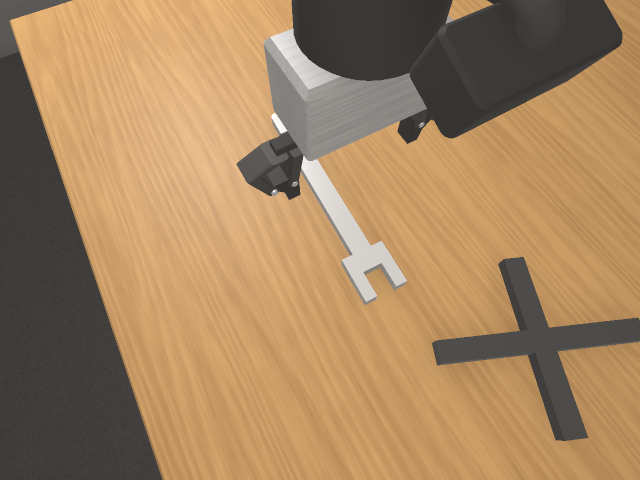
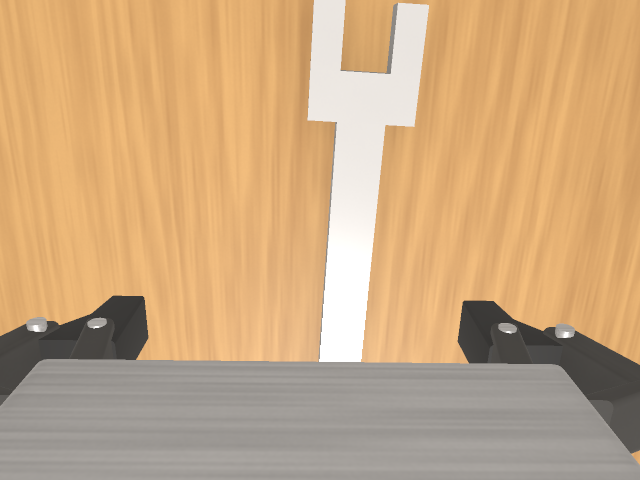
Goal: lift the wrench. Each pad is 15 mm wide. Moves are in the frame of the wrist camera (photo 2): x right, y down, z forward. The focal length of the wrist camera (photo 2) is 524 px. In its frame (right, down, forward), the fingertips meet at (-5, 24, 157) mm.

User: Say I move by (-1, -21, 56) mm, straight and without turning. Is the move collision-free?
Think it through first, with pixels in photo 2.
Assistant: Path of the gripper's tip: (304, 320) to (305, 248)
Height above the table: 52 mm to -8 mm
After 53 mm, a finger hits the table at (426, 240).
Answer: No.

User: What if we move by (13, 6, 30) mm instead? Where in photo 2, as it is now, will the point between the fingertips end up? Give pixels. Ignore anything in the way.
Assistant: (342, 323)
